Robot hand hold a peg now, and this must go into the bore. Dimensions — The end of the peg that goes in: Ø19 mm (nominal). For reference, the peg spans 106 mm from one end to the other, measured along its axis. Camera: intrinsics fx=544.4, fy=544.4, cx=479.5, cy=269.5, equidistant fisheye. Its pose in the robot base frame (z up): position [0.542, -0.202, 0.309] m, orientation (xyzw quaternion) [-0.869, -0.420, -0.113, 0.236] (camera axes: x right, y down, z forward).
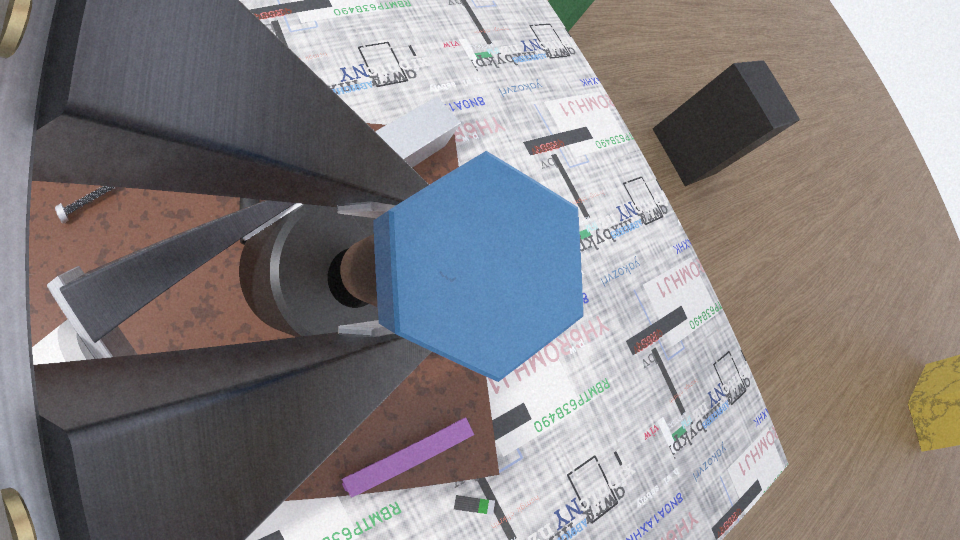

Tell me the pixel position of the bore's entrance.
(355, 277)
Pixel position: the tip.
(370, 270)
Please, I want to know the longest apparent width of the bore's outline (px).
60 px
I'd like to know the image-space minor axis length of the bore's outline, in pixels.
55 px
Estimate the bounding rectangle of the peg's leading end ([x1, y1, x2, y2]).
[346, 245, 395, 294]
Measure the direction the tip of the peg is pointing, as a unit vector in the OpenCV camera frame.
[-0.33, 0.00, 0.94]
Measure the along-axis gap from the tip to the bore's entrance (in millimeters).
10.2 mm
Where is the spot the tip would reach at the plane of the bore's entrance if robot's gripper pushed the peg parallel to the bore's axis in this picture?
(357, 270)
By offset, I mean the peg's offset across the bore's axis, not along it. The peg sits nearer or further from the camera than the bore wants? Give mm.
Further, 0.6 mm.
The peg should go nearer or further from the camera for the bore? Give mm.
Nearer, 0.6 mm.
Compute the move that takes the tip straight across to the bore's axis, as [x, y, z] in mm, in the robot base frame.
[1.5, -1.8, -0.6]
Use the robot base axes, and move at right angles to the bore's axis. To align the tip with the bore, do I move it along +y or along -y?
-y
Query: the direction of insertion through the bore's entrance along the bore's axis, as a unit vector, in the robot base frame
[-0.37, 0.00, -0.93]
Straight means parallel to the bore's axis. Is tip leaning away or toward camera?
away
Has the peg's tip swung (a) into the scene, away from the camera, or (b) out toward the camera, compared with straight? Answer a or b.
a
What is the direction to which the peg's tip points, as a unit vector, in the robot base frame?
[-0.20, 0.25, -0.95]
